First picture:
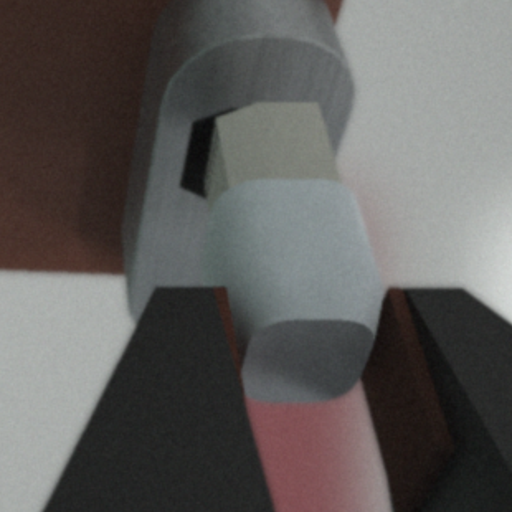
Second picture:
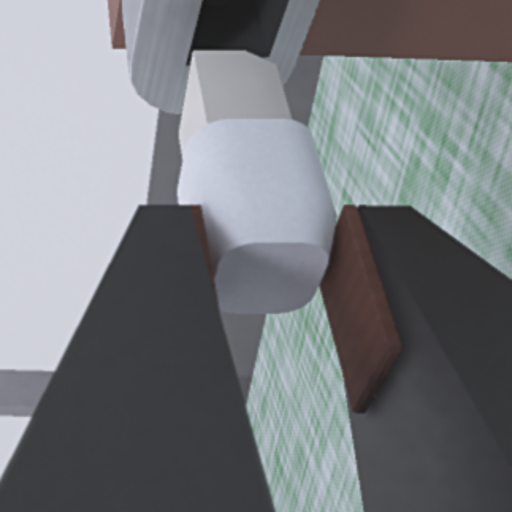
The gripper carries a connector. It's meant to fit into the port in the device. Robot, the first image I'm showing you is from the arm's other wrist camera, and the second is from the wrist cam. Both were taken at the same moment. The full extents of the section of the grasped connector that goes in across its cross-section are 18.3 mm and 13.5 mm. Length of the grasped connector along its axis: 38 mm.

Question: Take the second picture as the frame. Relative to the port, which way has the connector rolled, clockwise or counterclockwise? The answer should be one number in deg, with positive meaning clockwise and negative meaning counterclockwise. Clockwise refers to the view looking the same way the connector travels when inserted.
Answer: -2.9
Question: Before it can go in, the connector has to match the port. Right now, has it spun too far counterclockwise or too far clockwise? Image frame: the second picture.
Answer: counterclockwise
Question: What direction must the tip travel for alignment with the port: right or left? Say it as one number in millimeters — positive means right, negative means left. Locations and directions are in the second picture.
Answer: 4.0
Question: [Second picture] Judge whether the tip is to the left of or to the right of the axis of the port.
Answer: Left
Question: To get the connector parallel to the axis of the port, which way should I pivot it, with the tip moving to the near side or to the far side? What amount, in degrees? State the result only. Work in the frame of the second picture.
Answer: Near side, 2.7°
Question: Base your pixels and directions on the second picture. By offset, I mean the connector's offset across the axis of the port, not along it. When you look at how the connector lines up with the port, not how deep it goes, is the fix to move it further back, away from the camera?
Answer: No
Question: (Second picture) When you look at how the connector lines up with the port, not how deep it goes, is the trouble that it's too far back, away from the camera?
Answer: Yes
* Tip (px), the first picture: (257, 151)
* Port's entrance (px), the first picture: (230, 157)
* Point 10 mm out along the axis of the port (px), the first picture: (239, 200)
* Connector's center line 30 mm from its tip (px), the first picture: (293, 313)
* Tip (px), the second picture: (226, 93)
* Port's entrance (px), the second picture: (238, 25)
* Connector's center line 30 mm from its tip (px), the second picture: (258, 236)
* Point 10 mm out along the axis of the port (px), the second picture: (247, 67)
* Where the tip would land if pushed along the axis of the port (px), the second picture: (219, 60)
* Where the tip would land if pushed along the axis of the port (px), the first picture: (248, 117)
